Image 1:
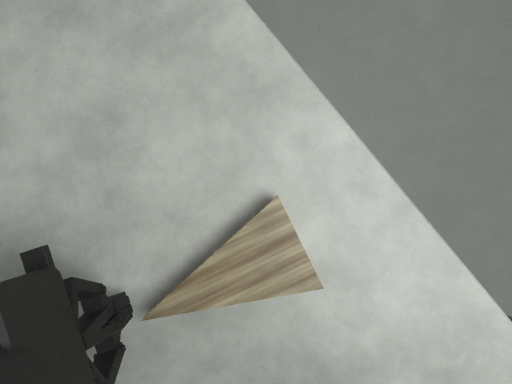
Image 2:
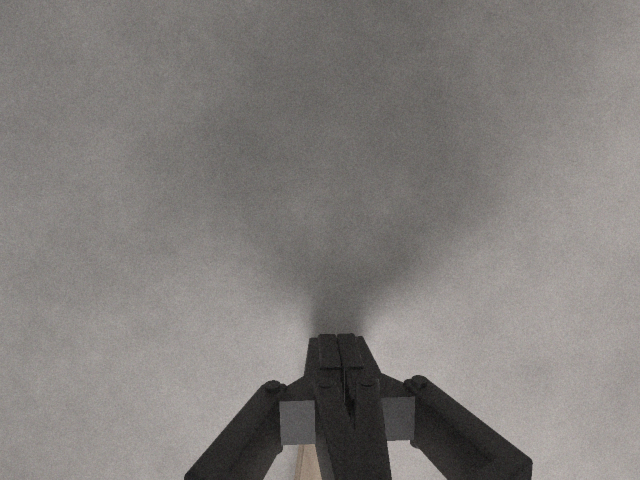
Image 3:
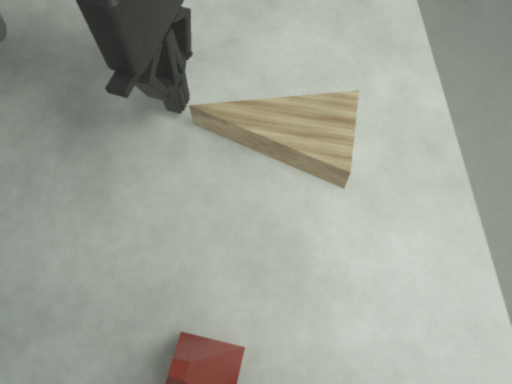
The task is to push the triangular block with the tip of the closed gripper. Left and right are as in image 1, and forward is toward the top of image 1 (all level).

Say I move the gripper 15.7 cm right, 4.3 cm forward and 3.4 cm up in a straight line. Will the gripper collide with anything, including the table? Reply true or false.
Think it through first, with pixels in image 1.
Path of the gripper's tip: (120, 306) to (332, 258)
Height above the table: 0.9 cm to 4.3 cm
After 1.2 cm, a finger hits the triangular block at (140, 321).
Answer: true
